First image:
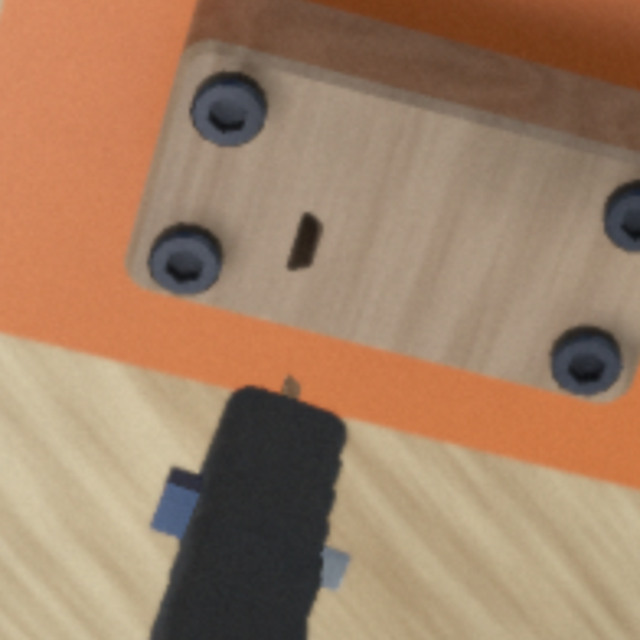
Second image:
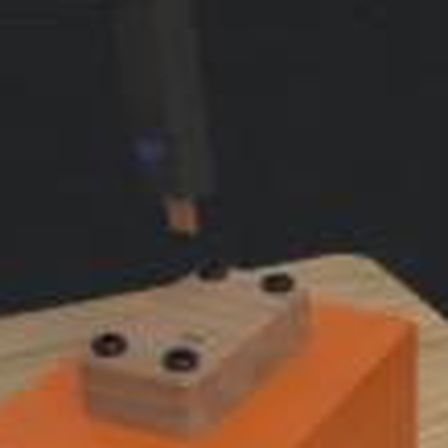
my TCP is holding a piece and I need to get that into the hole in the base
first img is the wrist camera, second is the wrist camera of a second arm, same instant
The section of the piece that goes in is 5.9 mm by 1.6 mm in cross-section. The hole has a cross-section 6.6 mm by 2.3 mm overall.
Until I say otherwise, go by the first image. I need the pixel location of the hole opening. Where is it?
[306, 243]

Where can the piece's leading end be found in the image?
[285, 402]

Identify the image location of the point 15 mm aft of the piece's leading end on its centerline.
[259, 510]

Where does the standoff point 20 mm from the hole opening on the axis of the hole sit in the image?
[287, 367]

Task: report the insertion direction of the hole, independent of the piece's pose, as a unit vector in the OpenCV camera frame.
[-0.01, -0.38, 0.92]

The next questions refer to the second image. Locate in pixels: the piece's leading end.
[185, 229]

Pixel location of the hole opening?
[190, 338]

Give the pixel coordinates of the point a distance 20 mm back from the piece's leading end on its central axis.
[168, 126]

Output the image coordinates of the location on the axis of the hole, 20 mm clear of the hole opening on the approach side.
[180, 244]

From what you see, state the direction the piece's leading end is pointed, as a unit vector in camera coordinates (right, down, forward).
[0.04, 0.82, 0.56]

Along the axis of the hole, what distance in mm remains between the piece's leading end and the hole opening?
23.1 mm

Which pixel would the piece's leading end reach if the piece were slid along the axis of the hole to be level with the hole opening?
[197, 338]

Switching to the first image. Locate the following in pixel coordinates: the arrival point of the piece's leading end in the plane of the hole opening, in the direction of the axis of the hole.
[307, 256]

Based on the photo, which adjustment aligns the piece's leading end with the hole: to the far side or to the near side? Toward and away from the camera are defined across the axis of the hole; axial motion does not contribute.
Near side

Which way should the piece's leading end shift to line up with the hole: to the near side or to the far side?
Near side

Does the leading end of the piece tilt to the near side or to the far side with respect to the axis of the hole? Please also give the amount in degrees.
2.0° to the far side

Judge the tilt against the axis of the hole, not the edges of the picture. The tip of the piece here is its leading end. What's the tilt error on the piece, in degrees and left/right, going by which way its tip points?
3.0° right

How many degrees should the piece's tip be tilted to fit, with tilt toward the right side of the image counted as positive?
-3.0°

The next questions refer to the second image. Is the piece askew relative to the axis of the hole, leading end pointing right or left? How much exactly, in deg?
3.1° right

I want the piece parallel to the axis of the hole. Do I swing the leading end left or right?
Left
